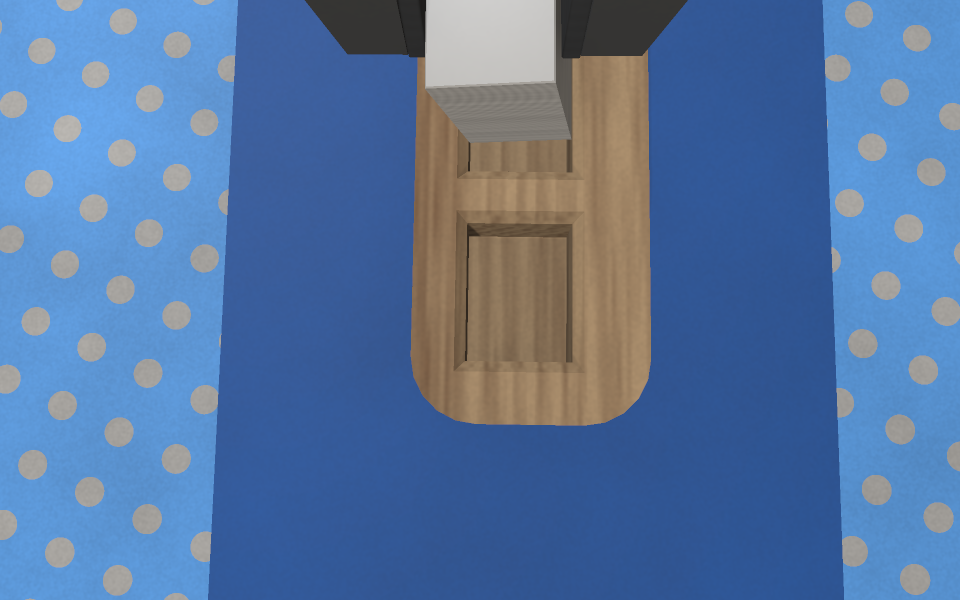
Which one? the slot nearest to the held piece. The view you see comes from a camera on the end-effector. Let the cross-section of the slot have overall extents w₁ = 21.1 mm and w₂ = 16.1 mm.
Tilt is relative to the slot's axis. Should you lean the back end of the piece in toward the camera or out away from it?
away

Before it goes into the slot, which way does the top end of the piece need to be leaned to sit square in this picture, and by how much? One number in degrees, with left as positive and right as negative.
-9°
